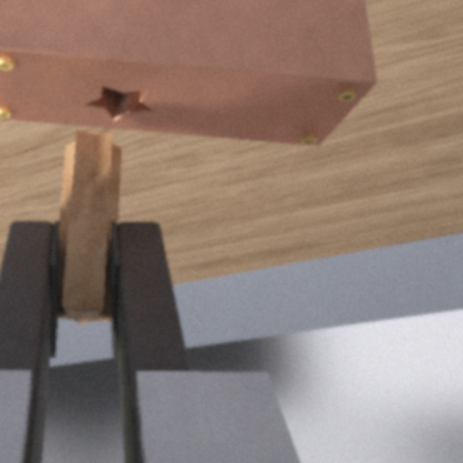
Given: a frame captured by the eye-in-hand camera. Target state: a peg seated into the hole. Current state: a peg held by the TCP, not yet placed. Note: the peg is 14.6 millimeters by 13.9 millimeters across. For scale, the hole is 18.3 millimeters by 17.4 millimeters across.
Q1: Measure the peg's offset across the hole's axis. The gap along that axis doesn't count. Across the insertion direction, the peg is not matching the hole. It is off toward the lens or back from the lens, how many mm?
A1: Back from the lens, 2.6 mm.
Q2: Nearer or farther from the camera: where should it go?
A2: nearer
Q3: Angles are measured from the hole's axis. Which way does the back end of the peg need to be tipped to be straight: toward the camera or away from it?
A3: The back end needs to be tipped away from the camera.
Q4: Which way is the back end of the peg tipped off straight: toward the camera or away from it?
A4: The back end is tipped toward the camera.
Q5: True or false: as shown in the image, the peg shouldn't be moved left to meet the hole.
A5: True
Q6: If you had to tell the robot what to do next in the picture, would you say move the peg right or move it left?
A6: I'd say move it right.
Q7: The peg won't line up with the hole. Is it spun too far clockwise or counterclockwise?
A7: It's spun 6° too far counterclockwise.
